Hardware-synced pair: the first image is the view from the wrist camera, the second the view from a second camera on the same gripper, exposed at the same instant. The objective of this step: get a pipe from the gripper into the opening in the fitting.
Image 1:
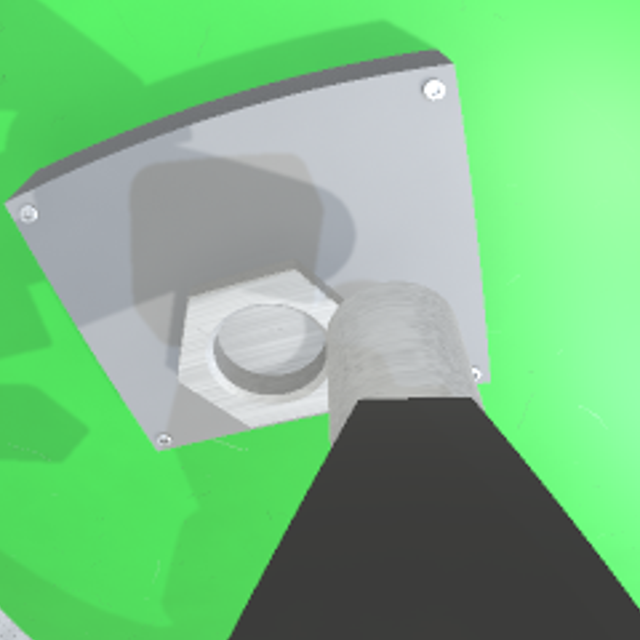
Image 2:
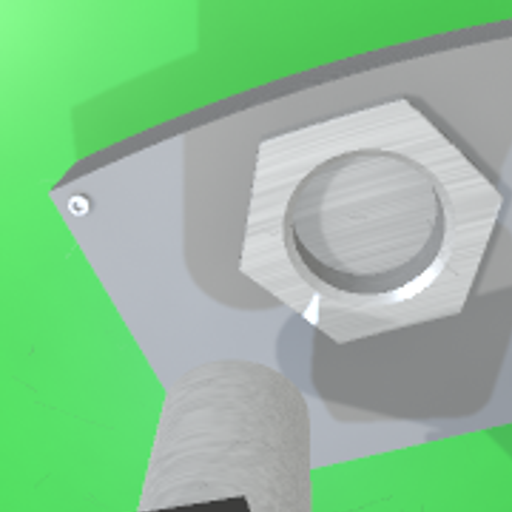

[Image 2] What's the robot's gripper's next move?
Shift the pipe 29 mm right and 28 mm closer to the camera. Then push it straight in.
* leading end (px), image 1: (392, 337)
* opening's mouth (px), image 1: (269, 357)
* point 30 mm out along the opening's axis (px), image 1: (264, 432)
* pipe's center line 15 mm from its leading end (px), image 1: (400, 381)
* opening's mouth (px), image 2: (370, 232)
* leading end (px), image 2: (235, 420)
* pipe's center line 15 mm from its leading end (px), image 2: (229, 473)
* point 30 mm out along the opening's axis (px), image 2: (389, 303)
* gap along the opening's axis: 27 mm
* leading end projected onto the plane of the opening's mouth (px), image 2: (243, 344)
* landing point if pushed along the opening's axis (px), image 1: (381, 275)
